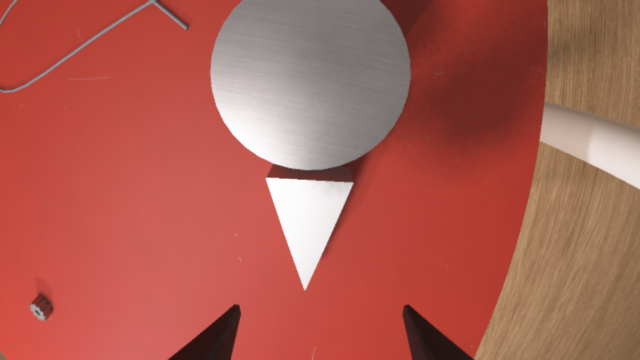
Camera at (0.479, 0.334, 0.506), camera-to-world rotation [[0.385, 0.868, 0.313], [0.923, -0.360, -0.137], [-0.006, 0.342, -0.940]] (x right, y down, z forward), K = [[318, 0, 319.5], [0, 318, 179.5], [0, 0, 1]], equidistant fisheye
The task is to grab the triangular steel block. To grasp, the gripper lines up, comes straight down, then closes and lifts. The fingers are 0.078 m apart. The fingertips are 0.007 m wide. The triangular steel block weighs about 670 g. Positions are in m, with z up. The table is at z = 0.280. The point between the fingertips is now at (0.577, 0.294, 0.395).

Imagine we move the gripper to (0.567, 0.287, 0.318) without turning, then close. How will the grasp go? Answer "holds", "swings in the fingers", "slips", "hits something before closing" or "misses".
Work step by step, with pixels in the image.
Open fingertips: (248, 222) and (364, 223)
Their height above the table: 0.038 m
Way in: clear.
Between the pads: nothing. They close 0.005 m short of it.
Answer: misses

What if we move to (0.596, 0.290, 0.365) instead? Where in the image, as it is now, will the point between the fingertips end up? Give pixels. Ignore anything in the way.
(329, 299)

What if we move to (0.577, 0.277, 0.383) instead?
(292, 303)

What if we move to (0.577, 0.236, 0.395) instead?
(220, 336)

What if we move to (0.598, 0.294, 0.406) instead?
(338, 354)

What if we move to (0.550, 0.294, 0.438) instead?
(288, 344)

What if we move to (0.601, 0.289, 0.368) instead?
(330, 309)

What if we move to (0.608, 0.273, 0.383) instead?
(308, 342)
